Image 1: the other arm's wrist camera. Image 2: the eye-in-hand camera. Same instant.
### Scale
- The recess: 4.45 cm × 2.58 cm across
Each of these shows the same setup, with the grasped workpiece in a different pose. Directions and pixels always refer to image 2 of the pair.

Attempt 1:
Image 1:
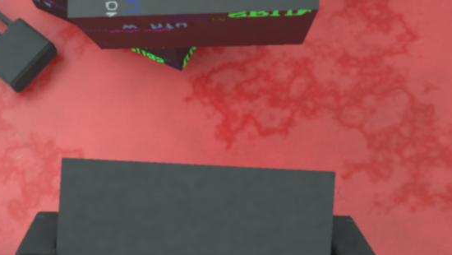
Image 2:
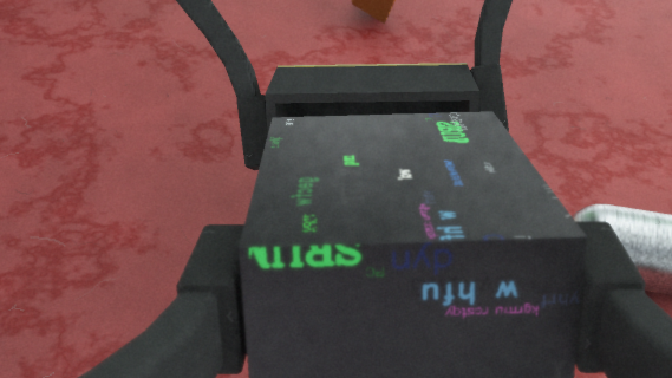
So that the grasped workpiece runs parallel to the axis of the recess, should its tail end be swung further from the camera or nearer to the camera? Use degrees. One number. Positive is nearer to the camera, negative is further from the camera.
-2
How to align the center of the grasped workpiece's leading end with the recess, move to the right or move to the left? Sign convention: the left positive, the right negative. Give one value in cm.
0.2
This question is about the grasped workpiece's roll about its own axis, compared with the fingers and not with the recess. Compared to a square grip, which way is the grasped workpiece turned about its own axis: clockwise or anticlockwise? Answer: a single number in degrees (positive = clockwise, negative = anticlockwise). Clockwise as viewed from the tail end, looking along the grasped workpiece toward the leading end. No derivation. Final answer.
0
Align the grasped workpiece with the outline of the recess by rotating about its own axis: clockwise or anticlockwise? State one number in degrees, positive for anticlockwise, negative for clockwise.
0
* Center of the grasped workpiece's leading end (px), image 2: (383, 174)

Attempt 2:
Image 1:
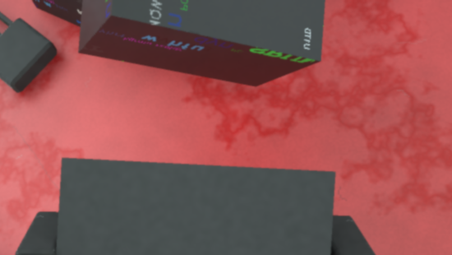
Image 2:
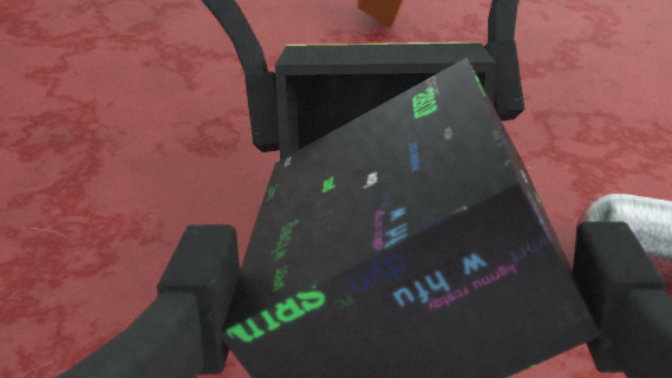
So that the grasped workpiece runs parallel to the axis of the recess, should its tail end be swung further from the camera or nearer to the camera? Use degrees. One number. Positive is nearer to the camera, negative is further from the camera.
3
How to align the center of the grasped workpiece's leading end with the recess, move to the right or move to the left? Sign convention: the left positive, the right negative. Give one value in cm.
0.2
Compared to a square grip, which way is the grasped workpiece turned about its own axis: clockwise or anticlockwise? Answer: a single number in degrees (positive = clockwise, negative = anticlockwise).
-29
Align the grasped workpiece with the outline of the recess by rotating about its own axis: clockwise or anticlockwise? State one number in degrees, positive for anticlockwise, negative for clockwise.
-29
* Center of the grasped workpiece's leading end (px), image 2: (399, 162)

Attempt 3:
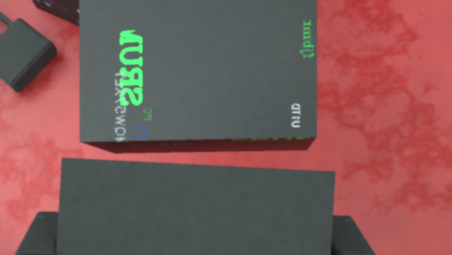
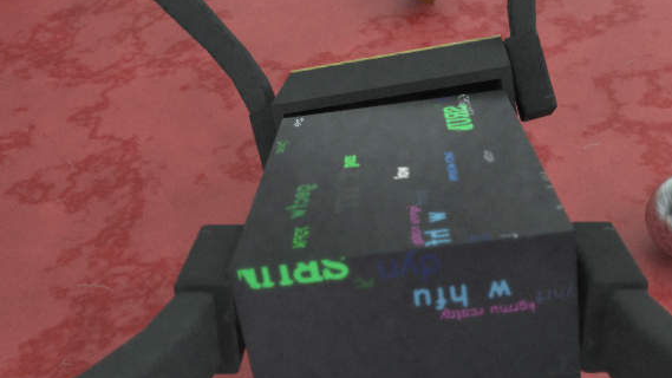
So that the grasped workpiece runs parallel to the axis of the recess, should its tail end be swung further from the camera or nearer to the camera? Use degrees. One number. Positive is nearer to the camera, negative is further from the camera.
-1
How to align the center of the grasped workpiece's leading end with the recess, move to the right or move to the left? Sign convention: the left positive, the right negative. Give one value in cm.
0.0
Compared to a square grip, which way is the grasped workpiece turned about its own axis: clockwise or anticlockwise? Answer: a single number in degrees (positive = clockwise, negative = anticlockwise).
-7
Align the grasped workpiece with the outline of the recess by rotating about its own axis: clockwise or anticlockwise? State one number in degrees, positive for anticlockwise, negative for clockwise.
3
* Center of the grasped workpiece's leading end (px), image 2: (399, 162)
